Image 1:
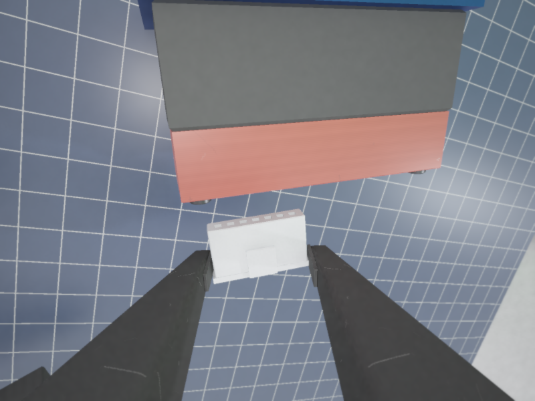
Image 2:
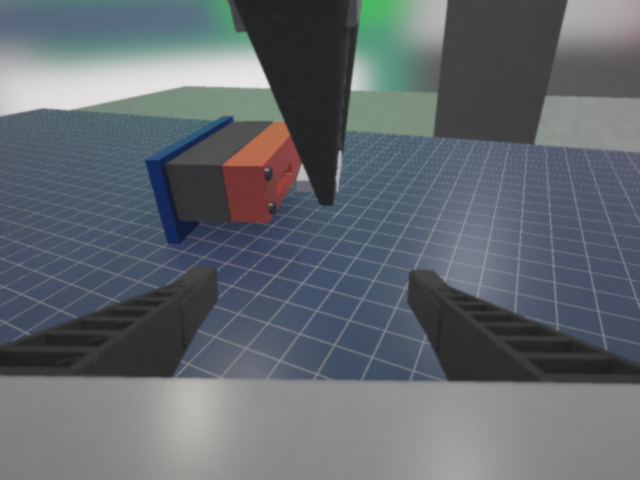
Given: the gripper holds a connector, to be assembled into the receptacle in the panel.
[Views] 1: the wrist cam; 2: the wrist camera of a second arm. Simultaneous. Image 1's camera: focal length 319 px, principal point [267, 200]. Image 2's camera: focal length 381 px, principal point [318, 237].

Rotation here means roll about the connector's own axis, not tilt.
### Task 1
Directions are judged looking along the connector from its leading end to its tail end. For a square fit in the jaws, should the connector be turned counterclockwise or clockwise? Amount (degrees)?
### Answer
10° clockwise
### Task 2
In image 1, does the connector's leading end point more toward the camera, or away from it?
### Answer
toward
